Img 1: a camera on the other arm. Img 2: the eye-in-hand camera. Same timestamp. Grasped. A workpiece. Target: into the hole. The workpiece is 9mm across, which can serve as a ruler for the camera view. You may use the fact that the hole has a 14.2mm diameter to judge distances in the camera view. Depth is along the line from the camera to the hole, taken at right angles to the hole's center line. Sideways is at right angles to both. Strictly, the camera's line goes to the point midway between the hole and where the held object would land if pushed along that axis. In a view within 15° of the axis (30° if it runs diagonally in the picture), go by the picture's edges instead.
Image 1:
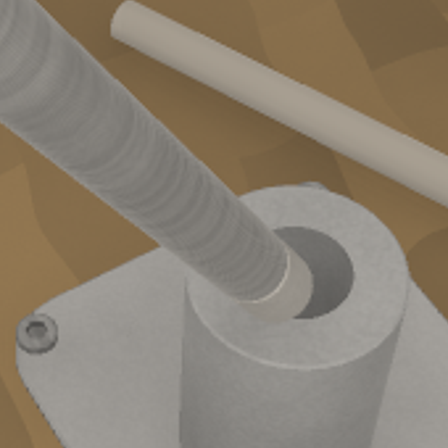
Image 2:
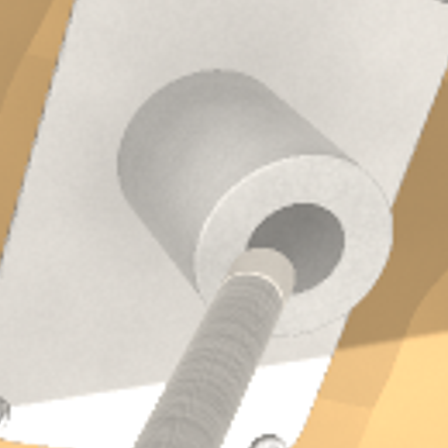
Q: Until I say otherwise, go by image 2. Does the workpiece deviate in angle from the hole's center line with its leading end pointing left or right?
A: right
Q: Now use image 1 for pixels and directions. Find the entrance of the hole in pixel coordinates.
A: (297, 271)
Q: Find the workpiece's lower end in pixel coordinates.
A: (279, 288)
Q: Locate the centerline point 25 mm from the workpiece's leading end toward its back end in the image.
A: (212, 231)
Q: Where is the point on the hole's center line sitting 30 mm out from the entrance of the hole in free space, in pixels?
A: (319, 115)
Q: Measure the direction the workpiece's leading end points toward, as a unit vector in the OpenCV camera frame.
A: [0.39, 0.27, 0.88]
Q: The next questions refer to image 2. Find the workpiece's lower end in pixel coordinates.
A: (262, 275)
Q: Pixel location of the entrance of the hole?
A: (294, 249)
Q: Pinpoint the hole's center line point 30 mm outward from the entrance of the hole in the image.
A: (377, 337)
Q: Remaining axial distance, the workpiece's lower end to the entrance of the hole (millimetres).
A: 4.0 mm
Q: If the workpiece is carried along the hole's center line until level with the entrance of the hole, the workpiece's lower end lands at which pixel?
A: (253, 264)
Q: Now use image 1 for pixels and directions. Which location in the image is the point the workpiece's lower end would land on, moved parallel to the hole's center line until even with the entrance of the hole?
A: (276, 306)
